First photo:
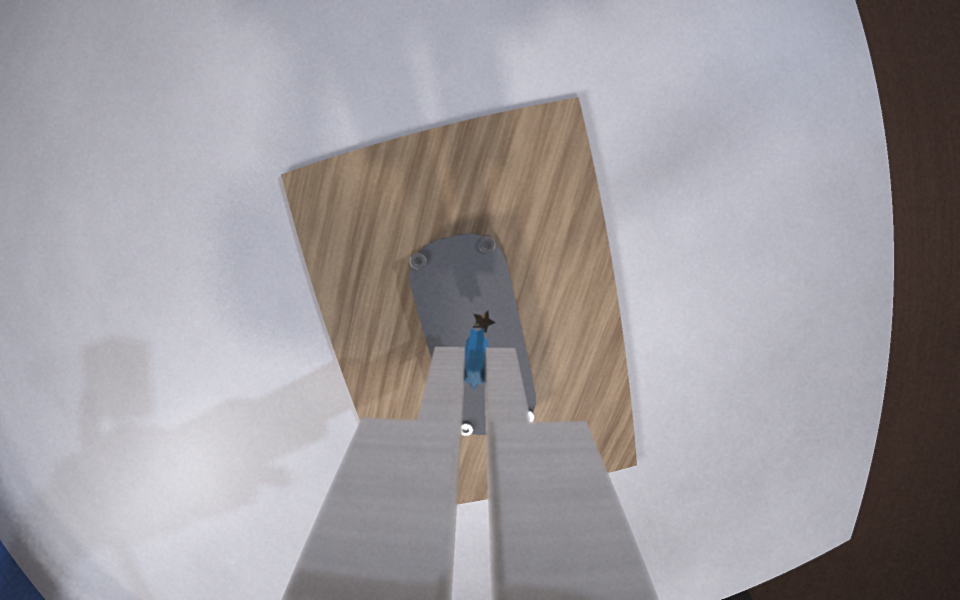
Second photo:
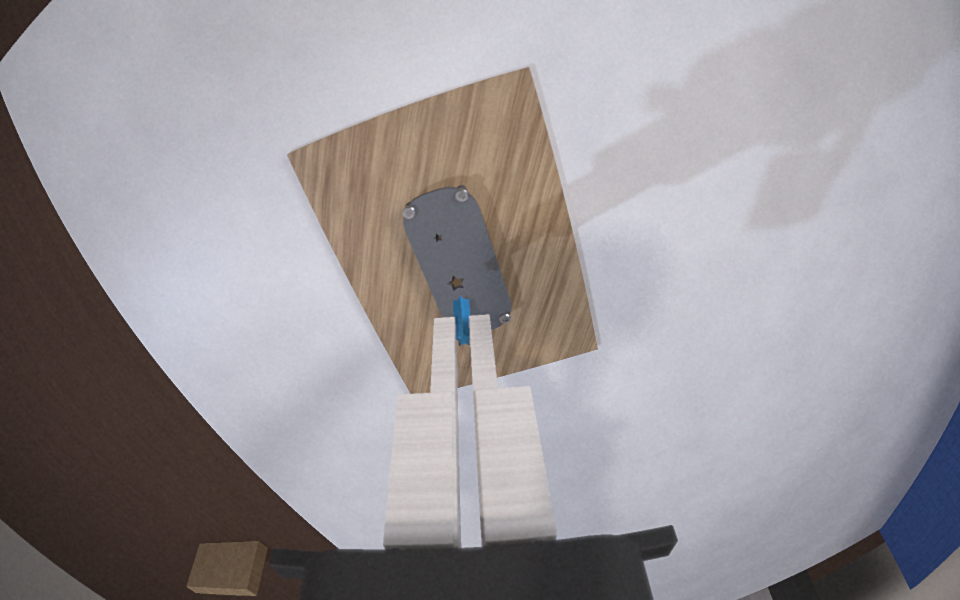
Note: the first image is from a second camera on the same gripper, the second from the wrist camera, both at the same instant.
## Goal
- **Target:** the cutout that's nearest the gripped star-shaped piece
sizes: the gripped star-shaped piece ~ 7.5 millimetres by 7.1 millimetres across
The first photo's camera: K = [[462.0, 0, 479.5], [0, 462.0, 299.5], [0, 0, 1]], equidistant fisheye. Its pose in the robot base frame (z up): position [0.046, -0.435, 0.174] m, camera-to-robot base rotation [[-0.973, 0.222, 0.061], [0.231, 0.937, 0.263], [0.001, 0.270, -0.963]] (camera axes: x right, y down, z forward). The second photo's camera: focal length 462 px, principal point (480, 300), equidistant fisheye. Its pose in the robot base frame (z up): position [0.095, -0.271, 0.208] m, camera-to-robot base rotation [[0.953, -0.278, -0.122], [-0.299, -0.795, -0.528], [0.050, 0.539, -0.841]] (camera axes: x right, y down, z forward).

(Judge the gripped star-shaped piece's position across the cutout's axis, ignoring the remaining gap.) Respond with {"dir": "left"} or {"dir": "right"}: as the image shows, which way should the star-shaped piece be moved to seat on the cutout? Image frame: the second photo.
{"dir": "left"}

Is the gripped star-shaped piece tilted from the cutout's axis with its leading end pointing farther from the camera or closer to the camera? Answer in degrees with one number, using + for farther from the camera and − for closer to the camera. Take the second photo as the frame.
+2

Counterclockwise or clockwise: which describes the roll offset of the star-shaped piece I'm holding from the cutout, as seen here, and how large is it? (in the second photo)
Clockwise, 14°.

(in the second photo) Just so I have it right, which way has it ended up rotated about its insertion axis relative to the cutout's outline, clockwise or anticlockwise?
Clockwise
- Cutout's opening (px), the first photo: (483, 321)
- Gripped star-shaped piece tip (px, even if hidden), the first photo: (477, 336)
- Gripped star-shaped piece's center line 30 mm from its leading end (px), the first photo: (474, 376)
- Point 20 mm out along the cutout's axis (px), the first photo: (483, 340)
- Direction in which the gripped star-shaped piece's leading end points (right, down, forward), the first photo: [0.03, -0.30, 0.95]
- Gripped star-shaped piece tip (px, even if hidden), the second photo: (460, 301)
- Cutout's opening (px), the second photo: (456, 283)
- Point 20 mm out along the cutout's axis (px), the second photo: (456, 305)
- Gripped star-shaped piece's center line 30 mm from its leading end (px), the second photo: (463, 338)
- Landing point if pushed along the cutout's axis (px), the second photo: (460, 283)
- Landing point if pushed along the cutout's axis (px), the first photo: (477, 320)
